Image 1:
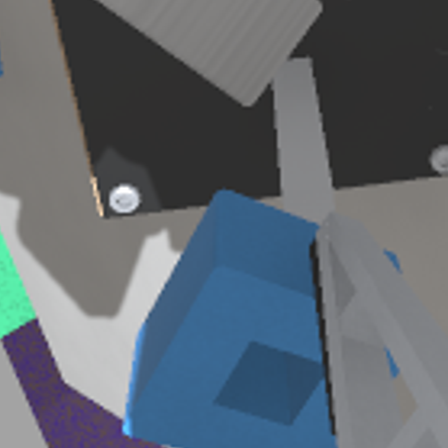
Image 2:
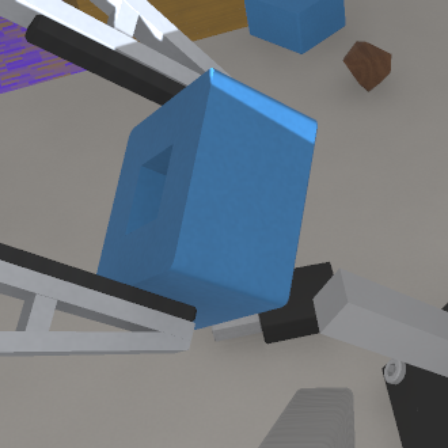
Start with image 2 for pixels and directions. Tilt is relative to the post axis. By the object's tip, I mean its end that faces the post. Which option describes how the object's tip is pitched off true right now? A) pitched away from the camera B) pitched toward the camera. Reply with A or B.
A

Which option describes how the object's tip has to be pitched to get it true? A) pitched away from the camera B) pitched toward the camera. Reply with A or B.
B

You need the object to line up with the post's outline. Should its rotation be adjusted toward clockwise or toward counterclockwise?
It should be adjusted toward counterclockwise.

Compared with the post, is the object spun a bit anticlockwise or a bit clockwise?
clockwise

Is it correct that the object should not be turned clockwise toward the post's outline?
Yes

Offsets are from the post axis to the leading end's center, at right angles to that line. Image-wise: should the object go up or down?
Down

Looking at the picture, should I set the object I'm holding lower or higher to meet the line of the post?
lower

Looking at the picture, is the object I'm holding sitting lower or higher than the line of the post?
higher

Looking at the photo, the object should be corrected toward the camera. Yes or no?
No

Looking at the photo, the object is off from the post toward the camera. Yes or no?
Yes

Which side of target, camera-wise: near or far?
Near.
